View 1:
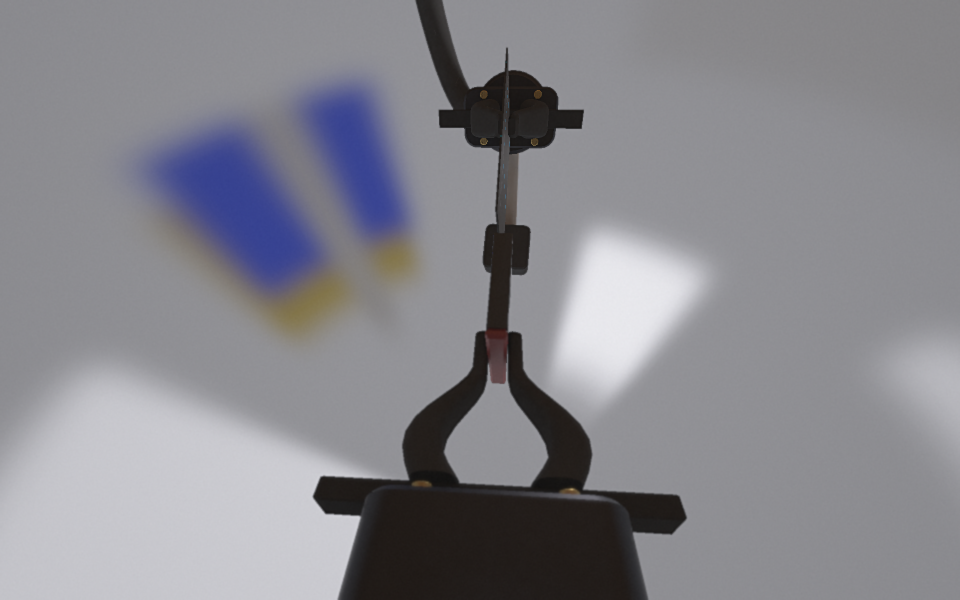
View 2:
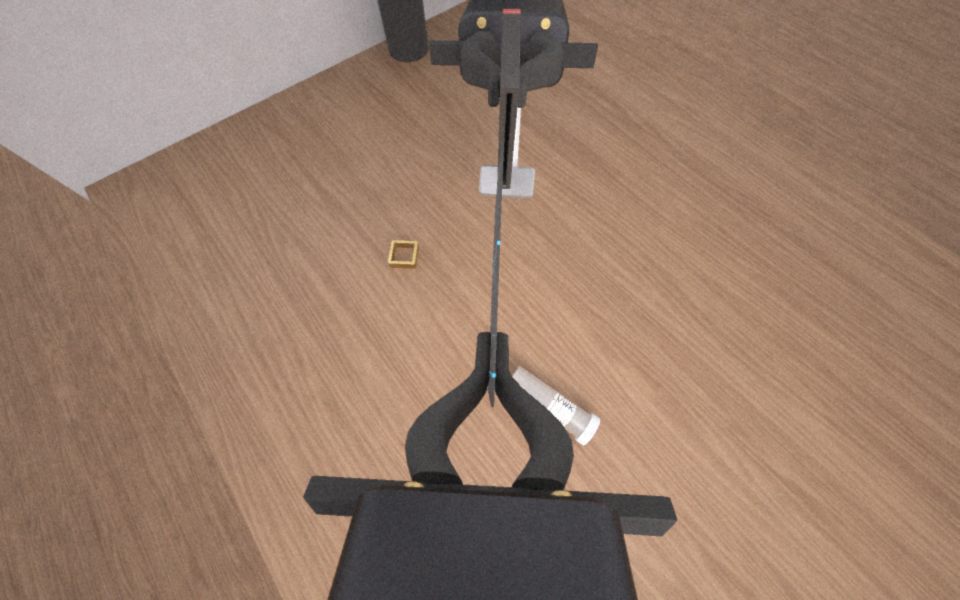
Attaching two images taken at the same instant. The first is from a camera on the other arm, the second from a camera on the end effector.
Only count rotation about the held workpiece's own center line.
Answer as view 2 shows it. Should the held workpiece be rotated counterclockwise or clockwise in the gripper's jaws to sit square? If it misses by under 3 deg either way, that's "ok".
ok

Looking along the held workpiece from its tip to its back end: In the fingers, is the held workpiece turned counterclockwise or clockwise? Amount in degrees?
counterclockwise, 2 deg

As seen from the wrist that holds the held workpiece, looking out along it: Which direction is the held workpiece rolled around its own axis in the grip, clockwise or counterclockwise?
clockwise

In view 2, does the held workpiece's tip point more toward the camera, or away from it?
away
